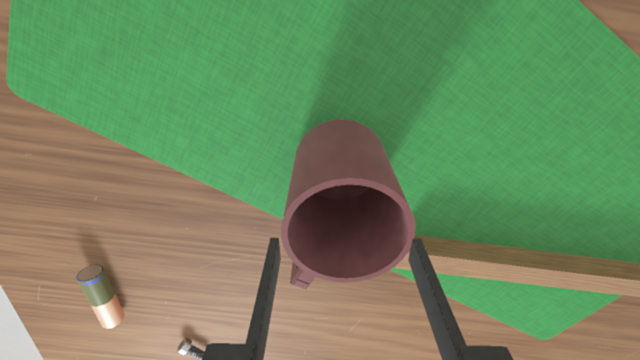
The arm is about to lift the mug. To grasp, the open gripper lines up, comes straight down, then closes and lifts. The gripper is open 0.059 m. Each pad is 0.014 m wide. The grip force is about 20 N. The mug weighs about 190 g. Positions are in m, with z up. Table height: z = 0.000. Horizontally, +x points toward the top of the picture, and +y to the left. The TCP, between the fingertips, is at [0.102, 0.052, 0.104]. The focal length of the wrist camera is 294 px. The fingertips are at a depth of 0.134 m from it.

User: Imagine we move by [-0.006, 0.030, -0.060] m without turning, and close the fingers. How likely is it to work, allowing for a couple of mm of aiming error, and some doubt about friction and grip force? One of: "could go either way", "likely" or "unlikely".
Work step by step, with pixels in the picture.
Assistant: Open fingertips: [246, 189] and [337, 189]
Their height above the table: 0.044 m
Way in: clear.
The fingers overlap it by 0.041 m from their tips.
Width at the pads: 0.004 m
Once gripped, the pads press on it about 10° from head-on.
Weight: about 190 g
Center of mass: [337, 195], 0.031 m horizontally from the middle of where it's gripped
The pads can hold that.
Answer: likely
